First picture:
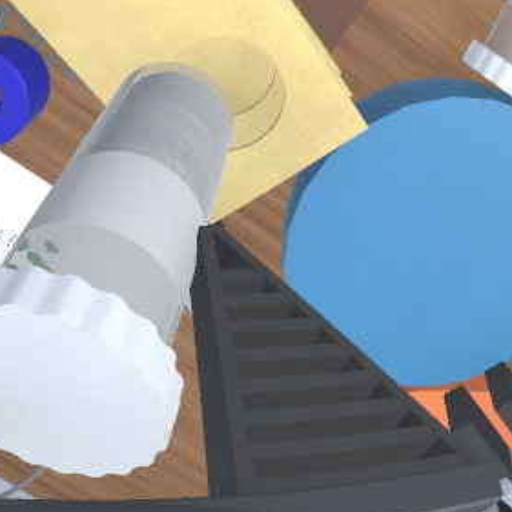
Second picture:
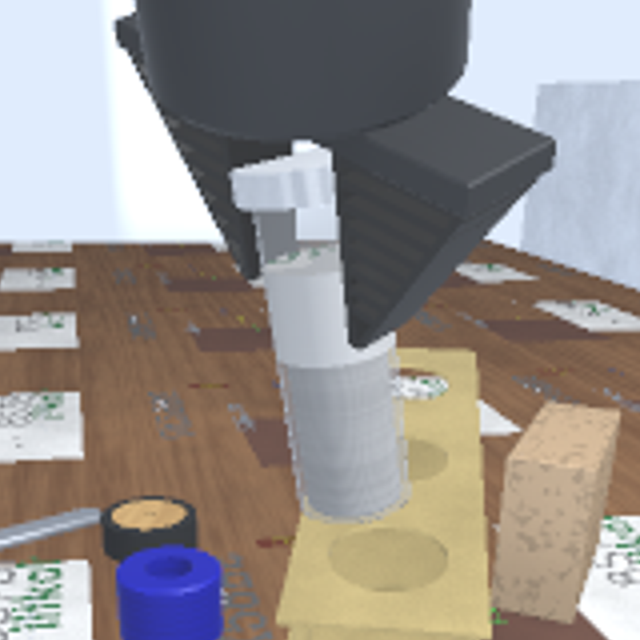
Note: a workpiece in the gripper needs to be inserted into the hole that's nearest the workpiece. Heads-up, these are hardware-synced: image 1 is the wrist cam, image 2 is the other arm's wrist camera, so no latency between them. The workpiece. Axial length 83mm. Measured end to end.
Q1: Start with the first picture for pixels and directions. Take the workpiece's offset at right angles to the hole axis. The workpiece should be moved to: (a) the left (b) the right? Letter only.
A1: b
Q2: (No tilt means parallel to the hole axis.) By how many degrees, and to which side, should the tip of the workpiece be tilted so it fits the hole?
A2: 10° to the left
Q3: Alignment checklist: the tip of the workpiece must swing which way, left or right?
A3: left
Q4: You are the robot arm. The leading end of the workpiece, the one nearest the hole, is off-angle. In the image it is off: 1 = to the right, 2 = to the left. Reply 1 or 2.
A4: 1
